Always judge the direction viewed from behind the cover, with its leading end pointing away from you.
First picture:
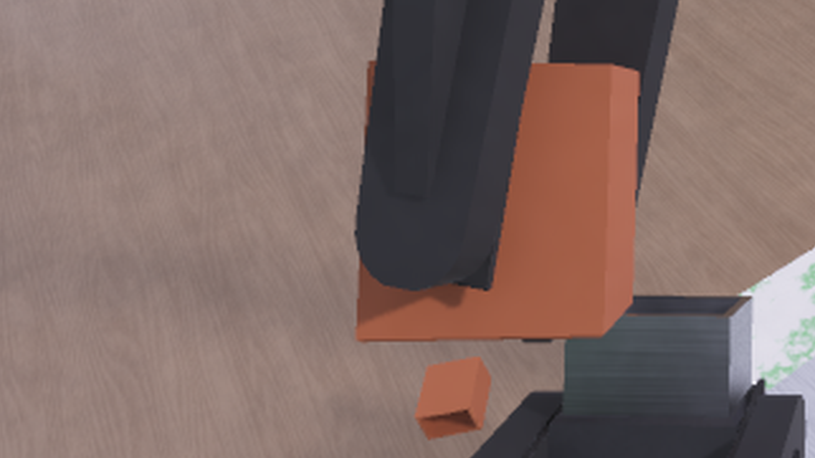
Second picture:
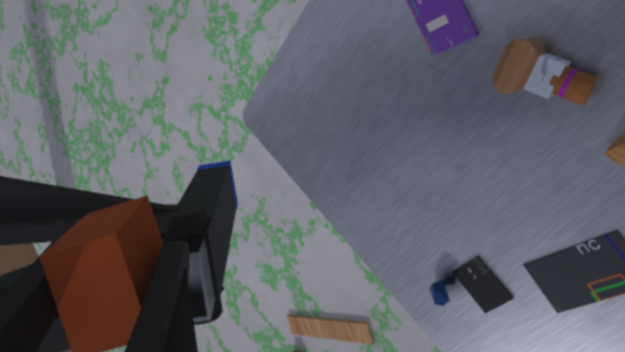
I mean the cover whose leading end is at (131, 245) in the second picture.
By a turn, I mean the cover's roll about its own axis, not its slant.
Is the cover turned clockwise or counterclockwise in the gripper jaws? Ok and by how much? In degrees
17.9° counterclockwise
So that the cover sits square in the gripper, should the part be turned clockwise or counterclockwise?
clockwise
